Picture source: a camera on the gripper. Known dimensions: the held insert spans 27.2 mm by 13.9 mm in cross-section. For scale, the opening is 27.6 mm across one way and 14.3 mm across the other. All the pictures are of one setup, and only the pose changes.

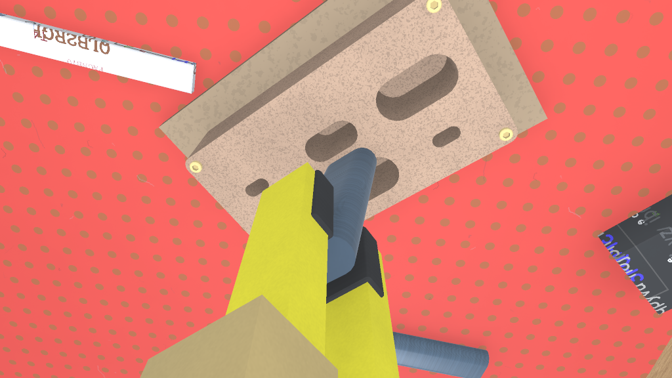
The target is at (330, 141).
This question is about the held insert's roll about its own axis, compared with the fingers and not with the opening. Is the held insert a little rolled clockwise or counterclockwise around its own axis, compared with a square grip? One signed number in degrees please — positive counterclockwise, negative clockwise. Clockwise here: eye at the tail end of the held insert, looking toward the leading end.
0.0
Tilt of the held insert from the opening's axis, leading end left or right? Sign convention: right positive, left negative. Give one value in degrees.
6.3
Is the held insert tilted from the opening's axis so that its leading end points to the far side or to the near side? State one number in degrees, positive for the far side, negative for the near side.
7.7
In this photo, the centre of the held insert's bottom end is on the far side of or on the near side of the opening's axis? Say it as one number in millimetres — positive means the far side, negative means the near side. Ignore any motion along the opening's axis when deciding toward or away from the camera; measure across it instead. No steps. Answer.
12

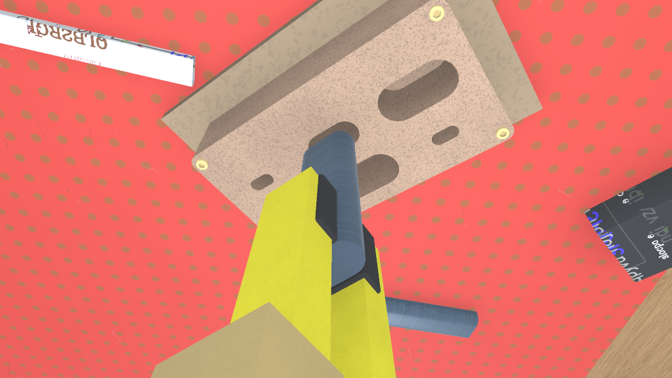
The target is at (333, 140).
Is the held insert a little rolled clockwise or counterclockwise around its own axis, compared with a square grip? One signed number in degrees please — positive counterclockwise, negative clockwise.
0.0
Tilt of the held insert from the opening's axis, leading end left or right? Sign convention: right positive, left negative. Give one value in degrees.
-1.0
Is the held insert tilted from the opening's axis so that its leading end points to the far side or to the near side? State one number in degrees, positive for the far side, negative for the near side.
10.3
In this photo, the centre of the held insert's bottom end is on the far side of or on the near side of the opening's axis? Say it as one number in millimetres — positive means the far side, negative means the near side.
1

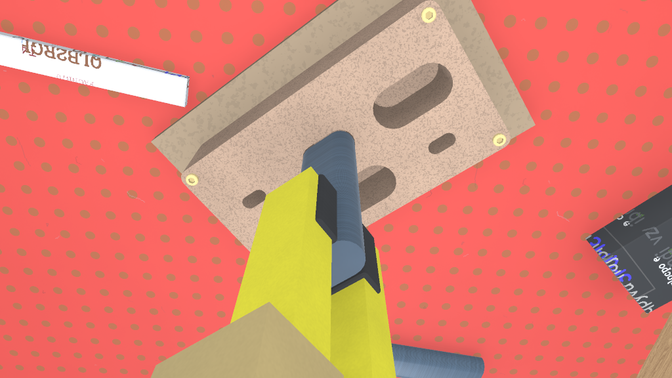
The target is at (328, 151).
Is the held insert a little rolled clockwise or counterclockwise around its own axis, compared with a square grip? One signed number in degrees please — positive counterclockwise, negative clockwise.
0.0
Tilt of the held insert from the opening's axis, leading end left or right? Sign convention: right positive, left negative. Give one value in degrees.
0.0
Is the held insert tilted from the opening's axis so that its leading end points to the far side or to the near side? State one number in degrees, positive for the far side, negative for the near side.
0.0
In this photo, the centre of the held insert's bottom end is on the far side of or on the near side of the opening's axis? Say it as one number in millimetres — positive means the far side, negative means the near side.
0
